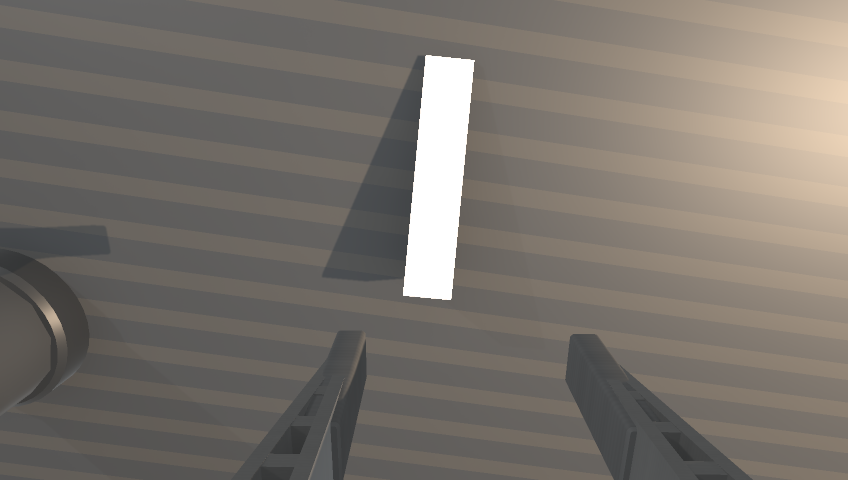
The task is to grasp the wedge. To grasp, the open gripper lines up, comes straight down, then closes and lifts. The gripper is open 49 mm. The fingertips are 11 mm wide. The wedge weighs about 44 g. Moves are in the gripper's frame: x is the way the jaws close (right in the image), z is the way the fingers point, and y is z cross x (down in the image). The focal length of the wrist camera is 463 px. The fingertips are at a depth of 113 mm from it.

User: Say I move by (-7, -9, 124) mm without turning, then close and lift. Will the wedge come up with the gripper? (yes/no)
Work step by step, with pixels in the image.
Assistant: Open fingertips: (385, 208) and (484, 209)
Their height above the table: 16 mm
Way in: clear.
The fingers overlap it by 9 mm from their tips.
Width at the pads: 23 mm
Once gripped, the pads press on it about 5° from head-on.
Weight: about 44 g
Center of mass: (435, 206), 0 mm horizontally from the middle of where it's gripped
The pads can hold that.
Answer: yes
